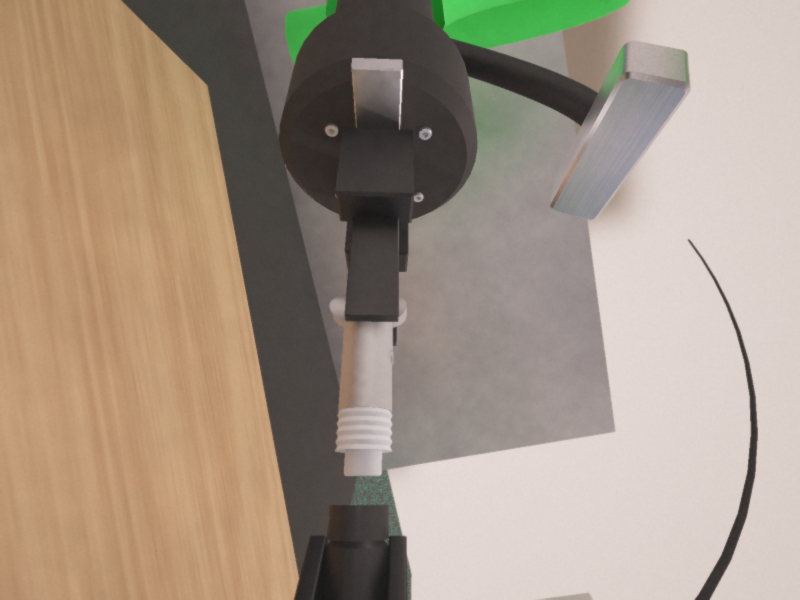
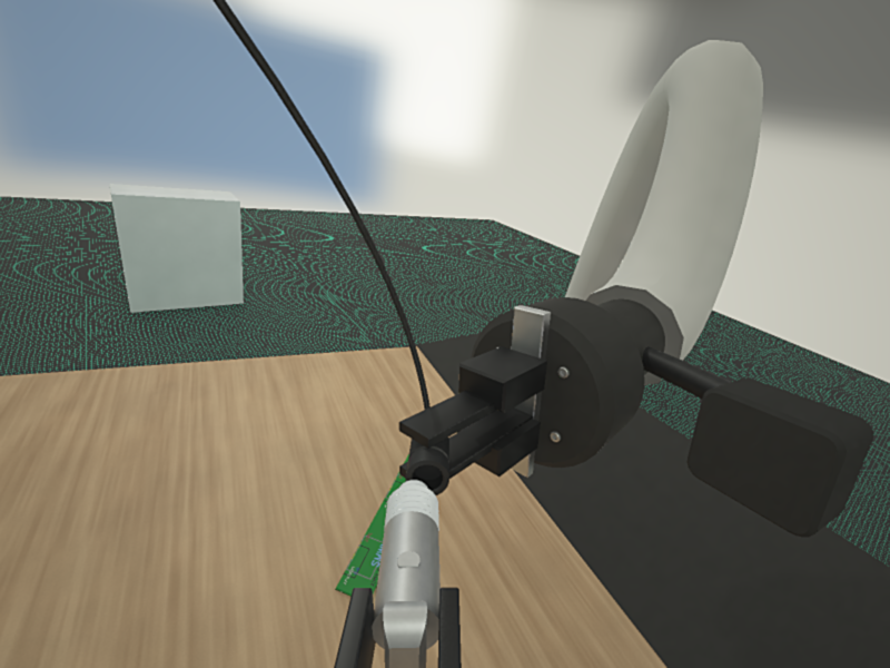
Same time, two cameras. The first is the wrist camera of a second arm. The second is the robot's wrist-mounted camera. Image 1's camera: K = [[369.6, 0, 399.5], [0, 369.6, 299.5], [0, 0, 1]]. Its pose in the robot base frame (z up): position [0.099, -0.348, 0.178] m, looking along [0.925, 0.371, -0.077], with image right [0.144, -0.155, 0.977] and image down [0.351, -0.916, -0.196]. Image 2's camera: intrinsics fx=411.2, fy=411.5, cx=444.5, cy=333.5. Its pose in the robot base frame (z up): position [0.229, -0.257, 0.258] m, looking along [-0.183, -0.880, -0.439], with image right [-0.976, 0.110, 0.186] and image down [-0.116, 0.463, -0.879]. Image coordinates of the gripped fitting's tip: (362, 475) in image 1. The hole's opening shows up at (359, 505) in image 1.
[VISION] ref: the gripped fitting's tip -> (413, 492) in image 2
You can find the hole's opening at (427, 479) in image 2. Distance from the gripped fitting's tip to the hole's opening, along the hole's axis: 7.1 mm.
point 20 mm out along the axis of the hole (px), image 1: (363, 423)
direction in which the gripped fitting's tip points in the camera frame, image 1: [0.00, 0.90, -0.45]
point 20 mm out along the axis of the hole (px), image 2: (424, 522)
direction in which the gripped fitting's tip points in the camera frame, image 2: [-0.04, -0.32, 0.95]
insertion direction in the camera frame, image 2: [0.01, -0.32, 0.95]
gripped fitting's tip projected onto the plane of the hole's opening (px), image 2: (415, 478)
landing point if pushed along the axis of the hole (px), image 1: (361, 505)
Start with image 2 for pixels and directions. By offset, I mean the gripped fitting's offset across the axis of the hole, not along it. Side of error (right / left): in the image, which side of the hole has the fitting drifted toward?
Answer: Left
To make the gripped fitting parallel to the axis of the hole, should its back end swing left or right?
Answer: left
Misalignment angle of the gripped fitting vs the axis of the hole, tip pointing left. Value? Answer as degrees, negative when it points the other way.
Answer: +3
